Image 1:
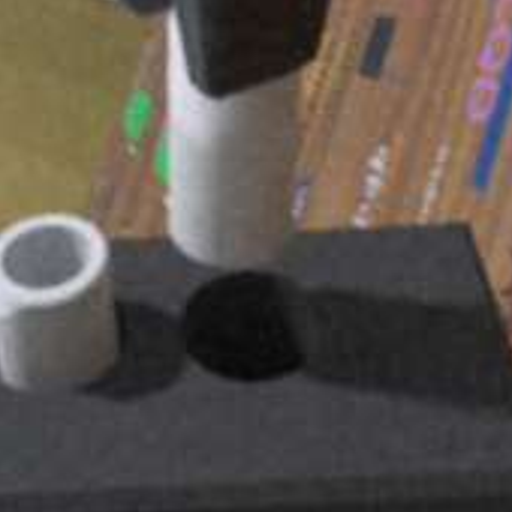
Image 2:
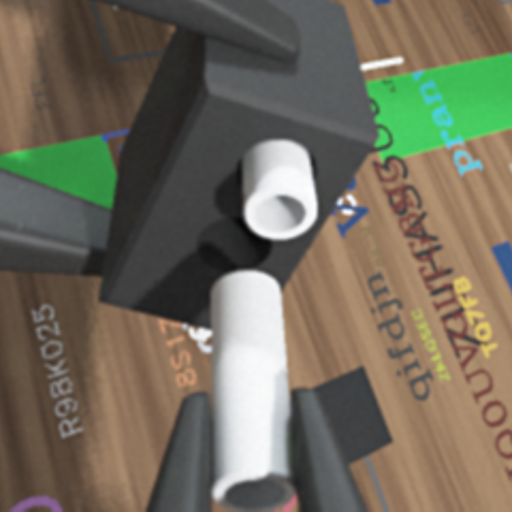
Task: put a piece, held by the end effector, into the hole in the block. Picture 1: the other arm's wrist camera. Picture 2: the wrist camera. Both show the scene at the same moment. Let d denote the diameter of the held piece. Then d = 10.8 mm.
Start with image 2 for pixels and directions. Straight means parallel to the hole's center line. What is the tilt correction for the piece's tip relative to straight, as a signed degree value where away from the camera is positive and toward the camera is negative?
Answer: +4°

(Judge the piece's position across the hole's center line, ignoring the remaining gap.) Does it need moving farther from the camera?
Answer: Yes.

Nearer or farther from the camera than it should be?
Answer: nearer

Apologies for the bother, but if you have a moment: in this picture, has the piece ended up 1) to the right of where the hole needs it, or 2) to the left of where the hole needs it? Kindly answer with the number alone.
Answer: 1

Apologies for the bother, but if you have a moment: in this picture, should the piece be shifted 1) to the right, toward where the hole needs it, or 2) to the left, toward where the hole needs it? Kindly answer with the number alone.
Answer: 2
